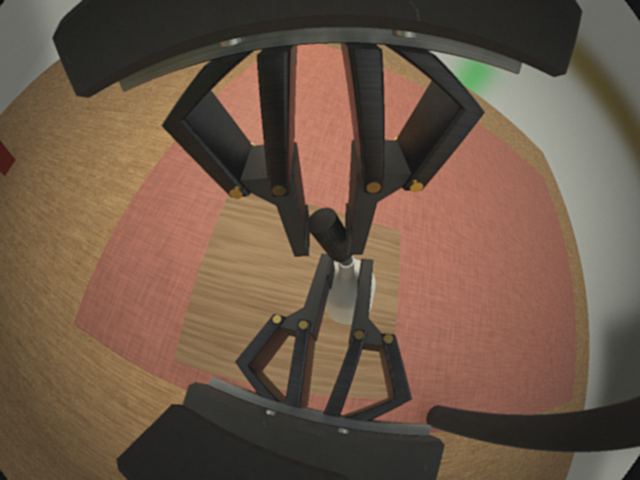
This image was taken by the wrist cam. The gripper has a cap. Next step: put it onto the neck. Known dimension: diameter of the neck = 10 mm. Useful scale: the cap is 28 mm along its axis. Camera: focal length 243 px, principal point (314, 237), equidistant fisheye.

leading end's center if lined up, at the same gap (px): (345, 249)

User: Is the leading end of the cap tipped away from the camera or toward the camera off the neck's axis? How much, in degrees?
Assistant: toward, 3°

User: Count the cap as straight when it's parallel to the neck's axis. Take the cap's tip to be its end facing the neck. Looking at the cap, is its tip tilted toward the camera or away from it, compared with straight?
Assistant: toward
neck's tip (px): (346, 260)
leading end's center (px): (342, 250)

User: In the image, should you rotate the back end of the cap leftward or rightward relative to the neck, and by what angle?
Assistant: Rightward, 19°

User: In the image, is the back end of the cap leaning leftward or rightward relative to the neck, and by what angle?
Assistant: Leftward, 19°
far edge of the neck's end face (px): (345, 253)
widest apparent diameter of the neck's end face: 17 px
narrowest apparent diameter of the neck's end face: 14 px
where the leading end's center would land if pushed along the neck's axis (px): (343, 260)
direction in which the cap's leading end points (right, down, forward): [0.45, 0.56, 0.69]
